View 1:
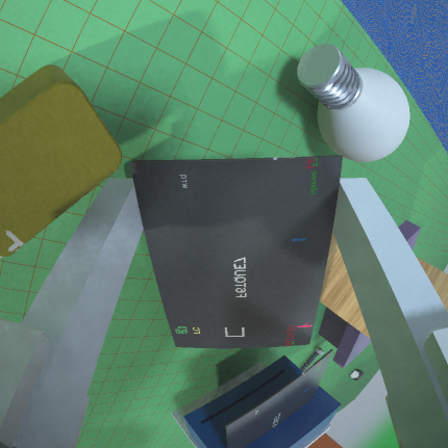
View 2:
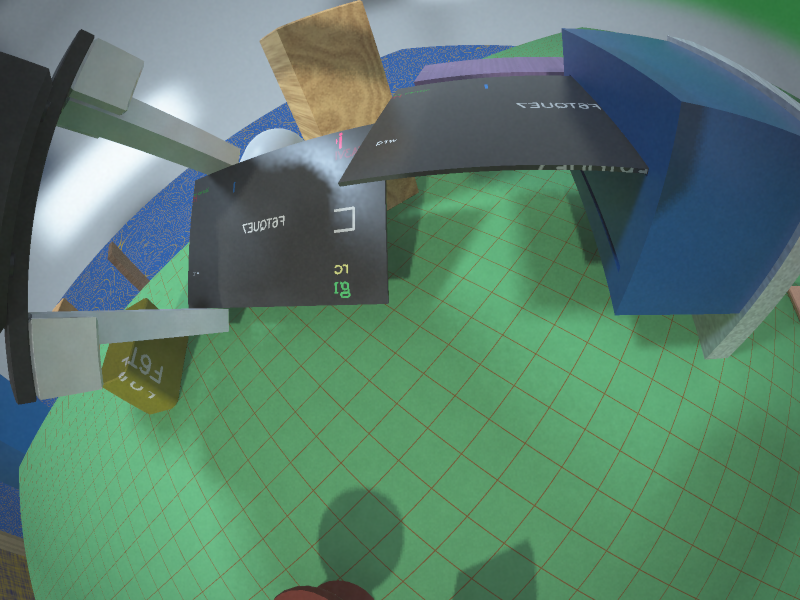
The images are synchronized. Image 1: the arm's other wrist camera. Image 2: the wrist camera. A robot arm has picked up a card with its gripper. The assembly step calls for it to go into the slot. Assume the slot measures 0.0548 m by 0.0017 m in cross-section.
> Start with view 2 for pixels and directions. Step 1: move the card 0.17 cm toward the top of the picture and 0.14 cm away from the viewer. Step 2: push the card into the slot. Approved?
Not yet. Roll the card 37° anticlockwise, as seen from its rear end. Then make that move, and slide it straight in.
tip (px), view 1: (242, 347)
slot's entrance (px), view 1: (245, 396)
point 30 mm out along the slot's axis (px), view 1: (246, 372)
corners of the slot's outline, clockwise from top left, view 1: (201, 421), (282, 369), (285, 371), (203, 423)
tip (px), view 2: (386, 205)
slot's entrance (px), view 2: (590, 190)
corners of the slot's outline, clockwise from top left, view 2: (569, 142), (619, 264), (617, 270), (569, 146)
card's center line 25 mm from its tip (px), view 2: (309, 216)
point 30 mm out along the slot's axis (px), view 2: (478, 192)
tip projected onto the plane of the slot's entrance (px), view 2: (592, 197)
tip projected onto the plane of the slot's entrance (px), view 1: (241, 398)

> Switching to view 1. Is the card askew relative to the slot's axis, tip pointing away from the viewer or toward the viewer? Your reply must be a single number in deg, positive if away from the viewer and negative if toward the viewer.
1

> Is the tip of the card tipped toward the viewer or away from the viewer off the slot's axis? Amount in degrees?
1° away

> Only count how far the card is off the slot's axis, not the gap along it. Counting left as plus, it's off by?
2.0 mm

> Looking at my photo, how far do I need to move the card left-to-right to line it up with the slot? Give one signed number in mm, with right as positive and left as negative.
+2.0 mm
